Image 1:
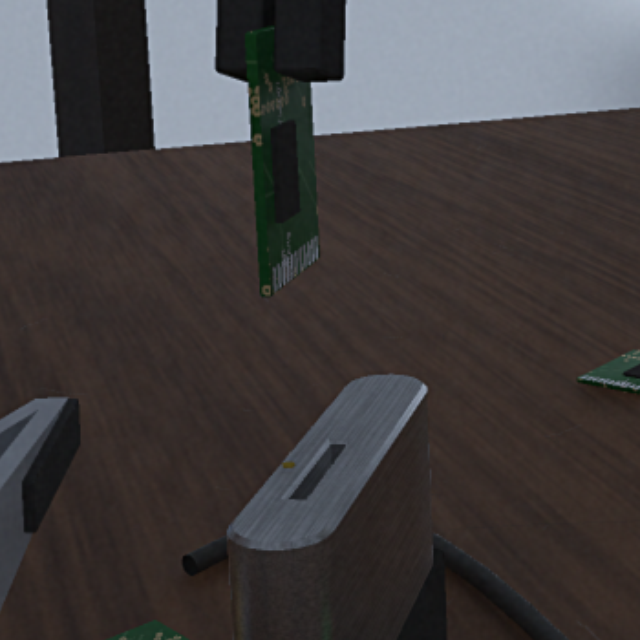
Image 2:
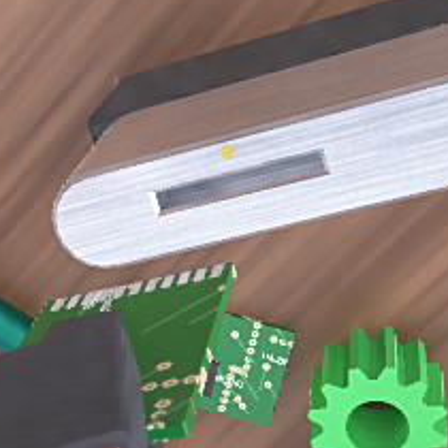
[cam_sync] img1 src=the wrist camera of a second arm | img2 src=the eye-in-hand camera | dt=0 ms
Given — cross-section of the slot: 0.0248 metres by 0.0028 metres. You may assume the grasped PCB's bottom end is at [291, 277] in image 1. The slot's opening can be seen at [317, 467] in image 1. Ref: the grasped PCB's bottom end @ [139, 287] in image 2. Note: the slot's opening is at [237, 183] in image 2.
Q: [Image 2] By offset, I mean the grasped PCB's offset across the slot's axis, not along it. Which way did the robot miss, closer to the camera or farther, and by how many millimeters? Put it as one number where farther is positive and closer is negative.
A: +5.3 mm

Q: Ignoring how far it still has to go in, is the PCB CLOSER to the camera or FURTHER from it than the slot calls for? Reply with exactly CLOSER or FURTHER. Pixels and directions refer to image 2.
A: FURTHER
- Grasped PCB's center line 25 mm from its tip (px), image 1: [282, 111]
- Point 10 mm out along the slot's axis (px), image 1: [314, 407]
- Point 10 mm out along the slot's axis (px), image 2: [229, 206]
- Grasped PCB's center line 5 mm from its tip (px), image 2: [131, 304]
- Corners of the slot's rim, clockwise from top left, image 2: [153, 194], [319, 152], [324, 170], [159, 212]
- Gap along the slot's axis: 33.3 mm
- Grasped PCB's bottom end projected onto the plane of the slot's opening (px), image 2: [181, 197]
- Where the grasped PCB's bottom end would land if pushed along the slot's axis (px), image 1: [302, 487]

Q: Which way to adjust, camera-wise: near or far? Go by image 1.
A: Far.

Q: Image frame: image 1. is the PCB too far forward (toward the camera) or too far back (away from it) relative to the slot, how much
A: too far forward, 8.1 mm
